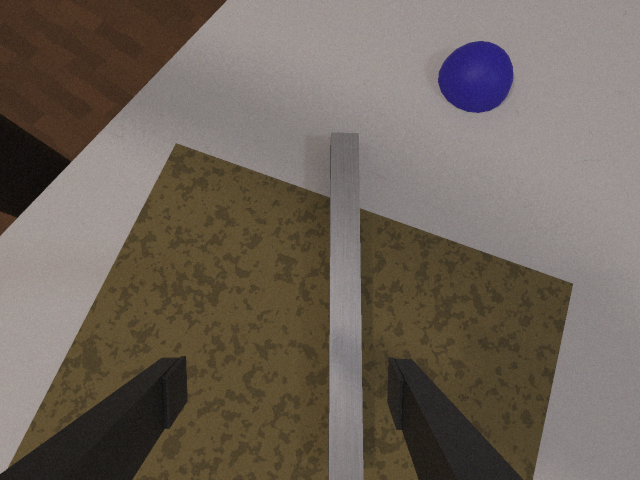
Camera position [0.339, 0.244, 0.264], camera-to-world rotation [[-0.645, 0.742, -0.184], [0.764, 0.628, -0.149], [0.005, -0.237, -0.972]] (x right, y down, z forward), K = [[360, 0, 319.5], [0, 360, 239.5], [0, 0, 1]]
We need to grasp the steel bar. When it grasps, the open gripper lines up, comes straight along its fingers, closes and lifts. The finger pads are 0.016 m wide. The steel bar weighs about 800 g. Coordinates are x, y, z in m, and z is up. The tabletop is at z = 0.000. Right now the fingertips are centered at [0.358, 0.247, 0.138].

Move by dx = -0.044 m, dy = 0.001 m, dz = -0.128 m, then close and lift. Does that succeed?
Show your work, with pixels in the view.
Open fingertips: [298, 303] and [392, 303]
Their height above the table: 0.010 m
Way in: clear.
The fingers overlap it by 0.016 m from their tips.
Width at the pads: 0.020 m
Once gripped, the pads press on it head-on.
Weight: about 800 g
Center of mass: [344, 288]
The pads can hold that.
Answer: Yes

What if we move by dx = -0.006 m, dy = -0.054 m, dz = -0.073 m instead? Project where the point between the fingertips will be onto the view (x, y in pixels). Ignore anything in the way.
[232, 284]

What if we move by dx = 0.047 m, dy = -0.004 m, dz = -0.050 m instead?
[220, 443]
